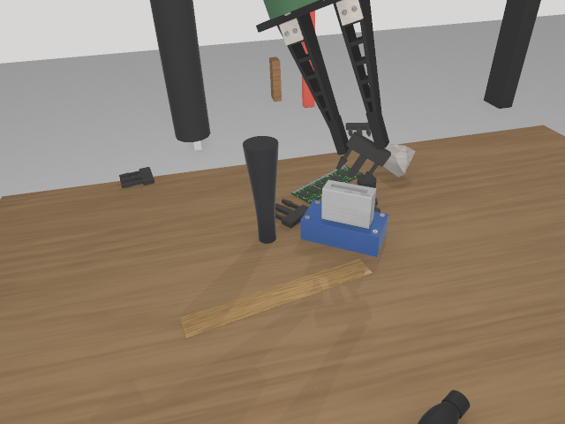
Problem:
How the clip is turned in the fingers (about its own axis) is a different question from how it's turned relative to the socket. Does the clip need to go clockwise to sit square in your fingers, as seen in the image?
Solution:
Yes
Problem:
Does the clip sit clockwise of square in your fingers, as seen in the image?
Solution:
No
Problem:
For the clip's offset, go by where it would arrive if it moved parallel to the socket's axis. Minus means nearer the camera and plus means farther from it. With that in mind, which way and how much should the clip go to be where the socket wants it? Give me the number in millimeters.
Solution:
-3.8 mm
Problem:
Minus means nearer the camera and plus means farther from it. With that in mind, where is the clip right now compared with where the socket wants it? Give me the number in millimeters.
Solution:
+3.8 mm
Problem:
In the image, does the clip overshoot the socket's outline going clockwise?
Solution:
No.
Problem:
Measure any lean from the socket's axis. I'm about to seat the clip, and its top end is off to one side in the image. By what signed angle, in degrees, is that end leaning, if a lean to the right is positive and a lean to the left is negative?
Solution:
25.9°
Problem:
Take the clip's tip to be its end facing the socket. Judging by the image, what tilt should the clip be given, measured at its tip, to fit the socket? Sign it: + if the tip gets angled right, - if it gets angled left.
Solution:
25.9°
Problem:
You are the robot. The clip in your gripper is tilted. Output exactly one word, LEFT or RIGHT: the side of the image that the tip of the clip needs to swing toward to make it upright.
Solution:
RIGHT
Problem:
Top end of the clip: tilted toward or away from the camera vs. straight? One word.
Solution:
toward
